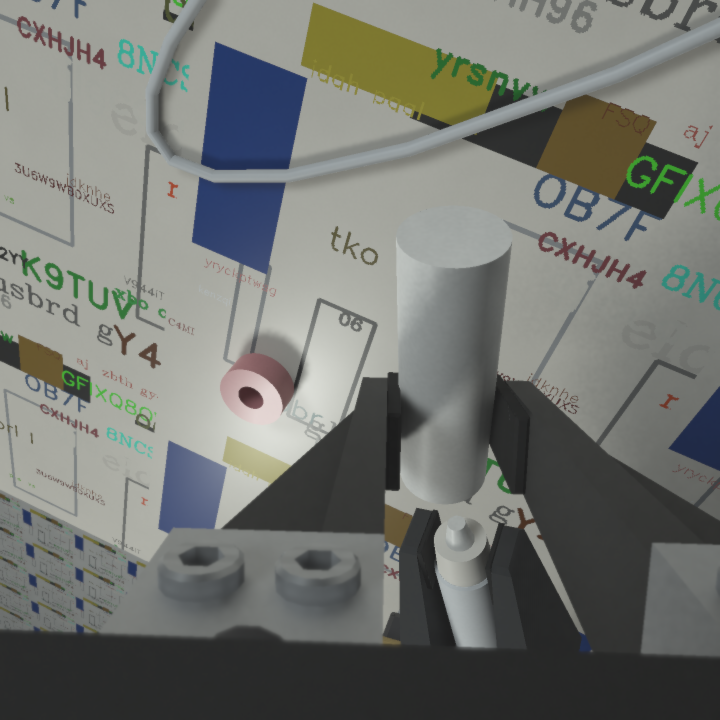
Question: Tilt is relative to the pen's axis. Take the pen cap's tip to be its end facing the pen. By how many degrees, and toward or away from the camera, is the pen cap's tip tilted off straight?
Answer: 2 degrees, away from the camera.
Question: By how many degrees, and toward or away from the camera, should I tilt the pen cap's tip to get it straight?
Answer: 2 degrees, toward the camera.
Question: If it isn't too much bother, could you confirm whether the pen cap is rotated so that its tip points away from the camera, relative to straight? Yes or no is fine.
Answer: Yes
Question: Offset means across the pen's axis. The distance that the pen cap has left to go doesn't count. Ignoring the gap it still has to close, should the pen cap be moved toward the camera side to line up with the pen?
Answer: No
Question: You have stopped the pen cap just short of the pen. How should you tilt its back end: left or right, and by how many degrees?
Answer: Left, 10°
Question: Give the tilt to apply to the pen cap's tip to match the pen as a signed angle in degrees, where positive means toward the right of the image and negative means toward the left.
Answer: +10°
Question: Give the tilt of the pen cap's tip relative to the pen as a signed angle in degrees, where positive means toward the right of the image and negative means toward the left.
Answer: -10°
